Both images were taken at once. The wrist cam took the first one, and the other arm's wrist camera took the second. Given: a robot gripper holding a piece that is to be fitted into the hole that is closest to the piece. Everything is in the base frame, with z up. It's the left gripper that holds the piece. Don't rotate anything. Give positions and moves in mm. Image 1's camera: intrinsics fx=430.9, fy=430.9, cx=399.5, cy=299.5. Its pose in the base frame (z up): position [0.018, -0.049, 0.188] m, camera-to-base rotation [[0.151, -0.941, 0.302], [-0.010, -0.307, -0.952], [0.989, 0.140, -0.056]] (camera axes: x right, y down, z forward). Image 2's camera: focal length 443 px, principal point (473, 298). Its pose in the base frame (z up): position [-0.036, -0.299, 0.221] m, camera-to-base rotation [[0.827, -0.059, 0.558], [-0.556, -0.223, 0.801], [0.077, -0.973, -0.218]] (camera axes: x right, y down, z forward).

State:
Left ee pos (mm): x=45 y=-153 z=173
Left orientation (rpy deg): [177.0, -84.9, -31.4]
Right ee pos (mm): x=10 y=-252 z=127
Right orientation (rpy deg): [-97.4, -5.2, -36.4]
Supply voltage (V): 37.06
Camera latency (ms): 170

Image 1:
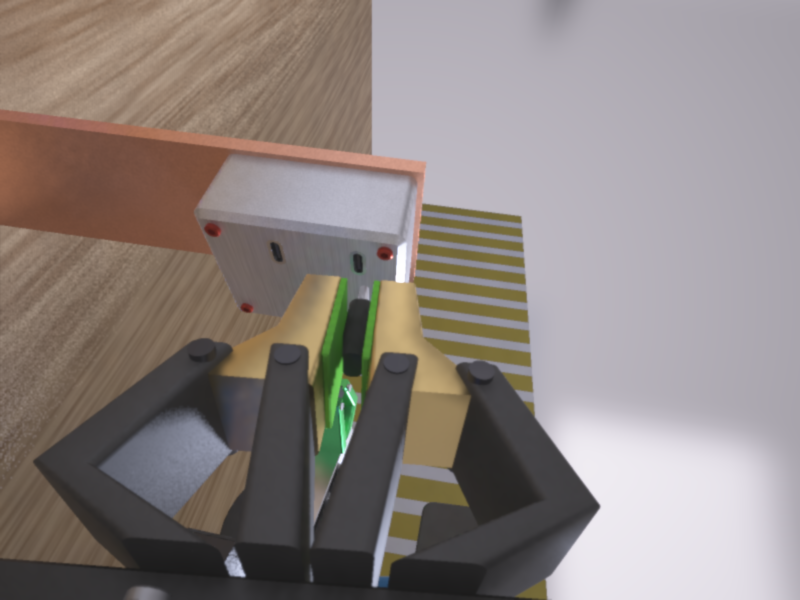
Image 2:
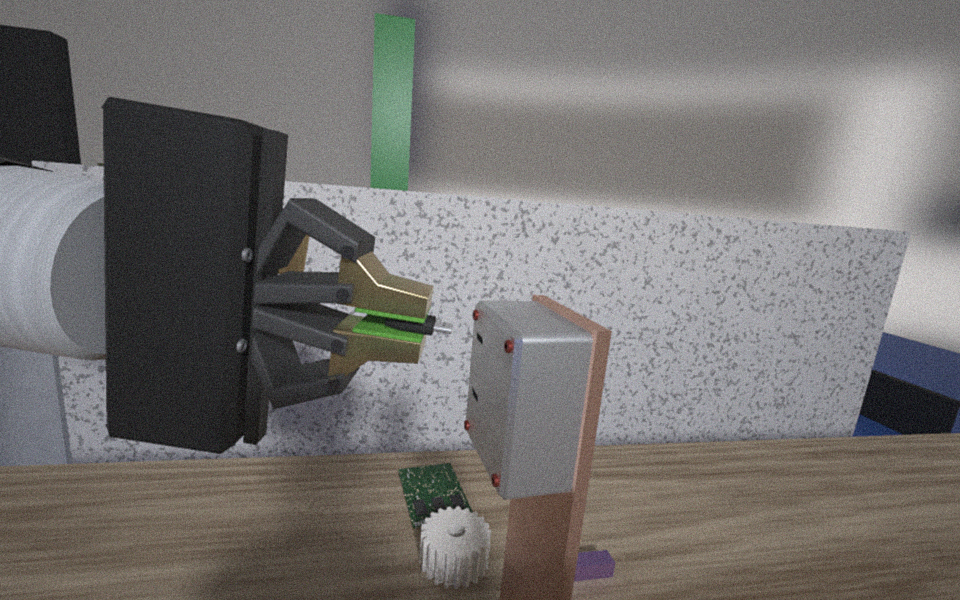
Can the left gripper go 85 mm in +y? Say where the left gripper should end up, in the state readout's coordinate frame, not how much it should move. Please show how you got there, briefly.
Now at x=45 y=-153 z=173
Move by x=0 y=85 z=0
x: 45 + 0 = 45
y: -153 + 85 = -68
z: 173 + 0 = 173
So: x=45 y=-68 z=173
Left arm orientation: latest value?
[177.0, -84.9, -31.4]
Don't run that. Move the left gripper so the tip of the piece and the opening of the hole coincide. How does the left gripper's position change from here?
x=11 y=-4 z=-4
